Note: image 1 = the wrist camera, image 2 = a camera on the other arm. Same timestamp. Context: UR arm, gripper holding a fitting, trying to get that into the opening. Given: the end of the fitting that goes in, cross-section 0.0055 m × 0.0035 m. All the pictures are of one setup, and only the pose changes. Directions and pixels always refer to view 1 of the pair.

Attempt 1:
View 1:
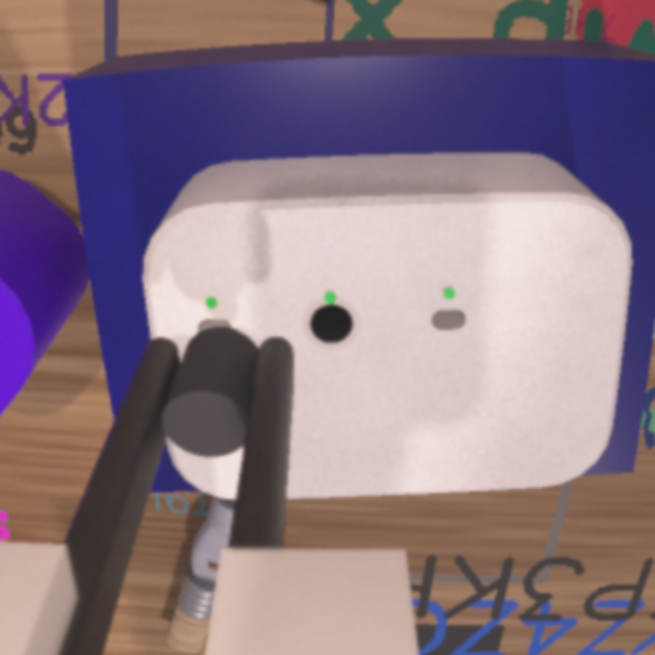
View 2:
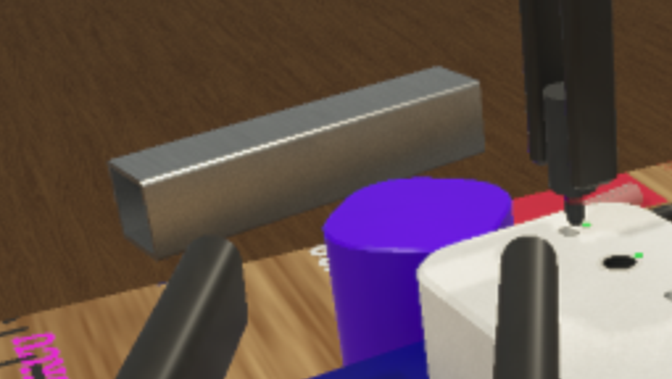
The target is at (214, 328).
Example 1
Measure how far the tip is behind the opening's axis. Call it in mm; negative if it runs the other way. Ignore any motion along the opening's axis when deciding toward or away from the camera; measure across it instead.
-1.0

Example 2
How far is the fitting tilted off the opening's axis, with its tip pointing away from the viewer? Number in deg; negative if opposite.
0
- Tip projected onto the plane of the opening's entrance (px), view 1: (230, 327)
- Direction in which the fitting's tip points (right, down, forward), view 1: [0.00, -0.47, 0.89]

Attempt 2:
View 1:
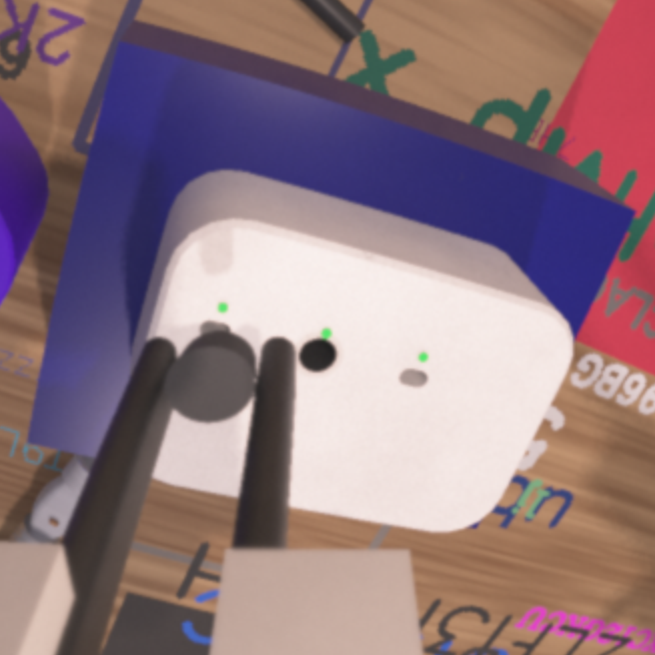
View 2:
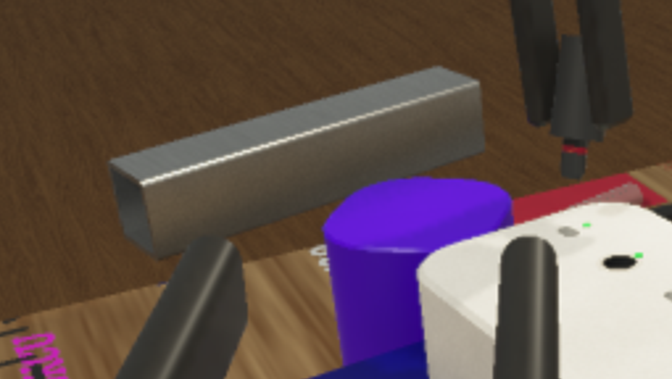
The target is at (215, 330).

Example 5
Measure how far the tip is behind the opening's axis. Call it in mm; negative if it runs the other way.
-1.3

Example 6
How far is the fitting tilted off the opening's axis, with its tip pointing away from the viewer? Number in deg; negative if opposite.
21
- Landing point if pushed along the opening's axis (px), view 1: (217, 324)
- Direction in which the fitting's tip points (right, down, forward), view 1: [-0.07, -0.17, 0.98]

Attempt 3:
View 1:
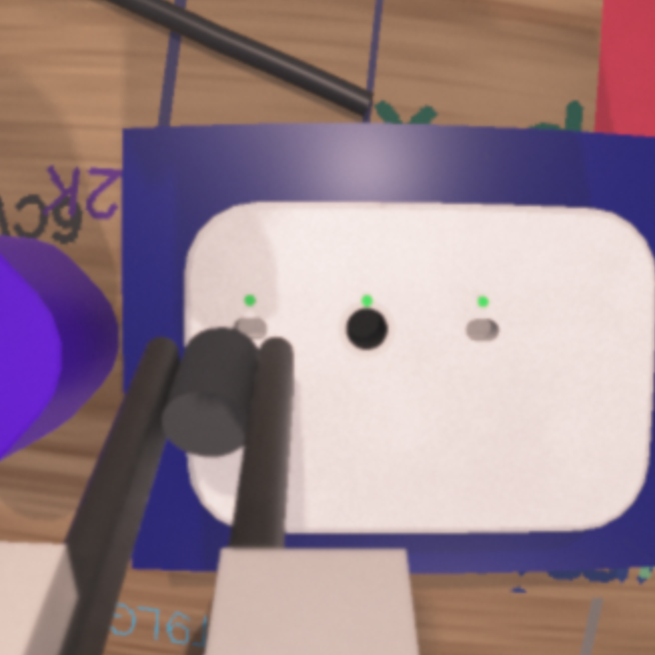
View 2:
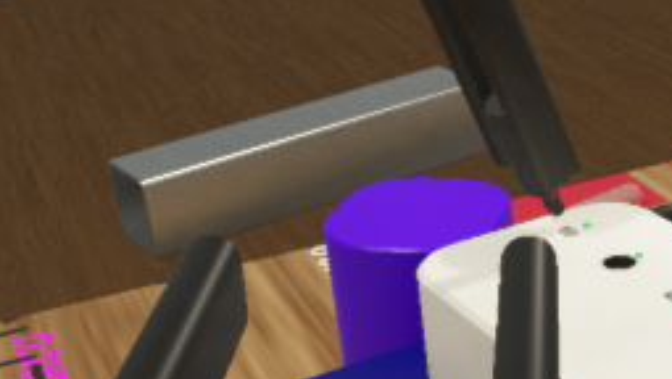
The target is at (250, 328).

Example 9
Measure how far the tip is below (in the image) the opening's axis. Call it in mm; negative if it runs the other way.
0.7

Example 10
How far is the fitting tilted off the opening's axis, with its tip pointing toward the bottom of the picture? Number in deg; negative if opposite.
-20
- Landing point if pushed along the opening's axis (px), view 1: (231, 332)
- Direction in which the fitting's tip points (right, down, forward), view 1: [0.00, -0.47, 0.89]

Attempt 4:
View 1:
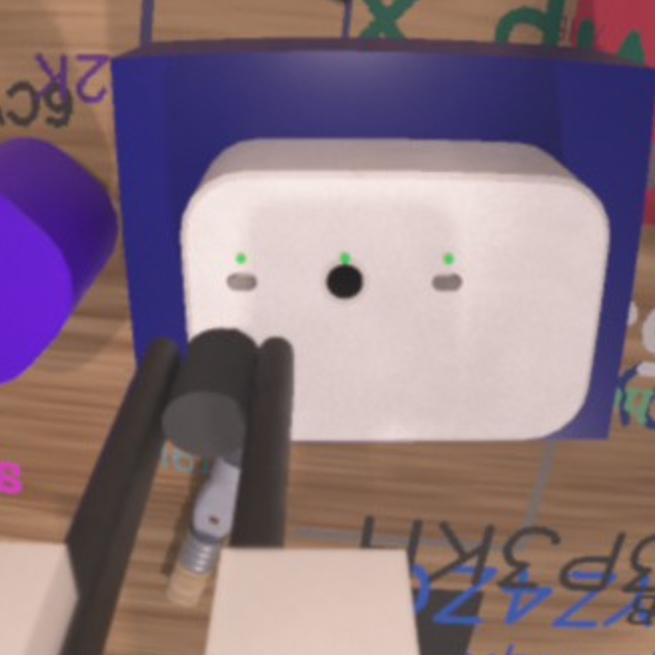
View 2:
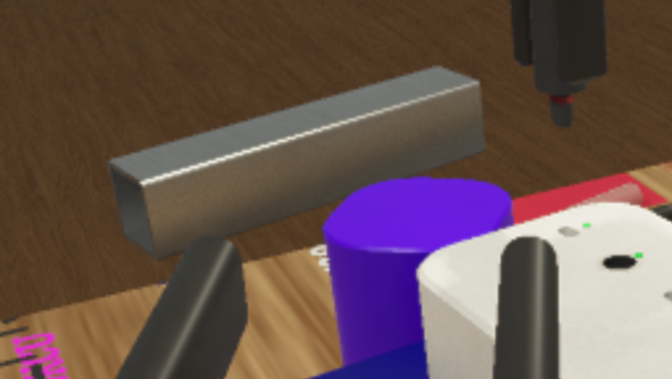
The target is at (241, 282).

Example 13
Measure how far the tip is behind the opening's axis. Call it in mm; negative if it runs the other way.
0.0

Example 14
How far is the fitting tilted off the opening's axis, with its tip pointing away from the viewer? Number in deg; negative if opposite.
0
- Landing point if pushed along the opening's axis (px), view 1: (241, 282)
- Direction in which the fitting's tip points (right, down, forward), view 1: [0.00, -0.47, 0.89]

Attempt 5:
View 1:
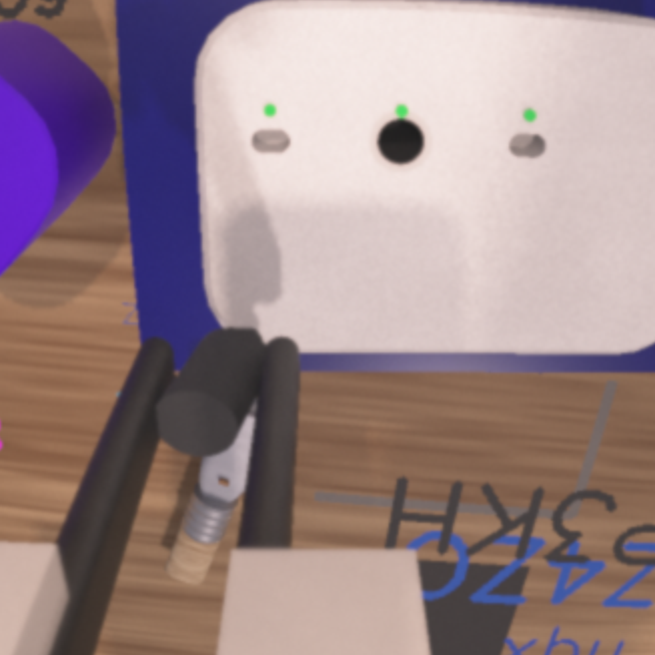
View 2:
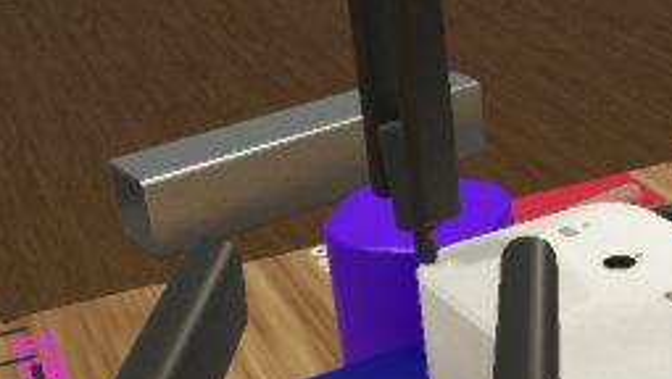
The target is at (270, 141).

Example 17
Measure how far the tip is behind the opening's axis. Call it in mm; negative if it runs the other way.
30.9

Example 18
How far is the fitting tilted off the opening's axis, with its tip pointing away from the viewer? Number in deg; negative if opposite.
-2
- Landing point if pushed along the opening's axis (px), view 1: (247, 333)
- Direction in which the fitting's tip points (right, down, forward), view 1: [0.16, -0.46, 0.87]
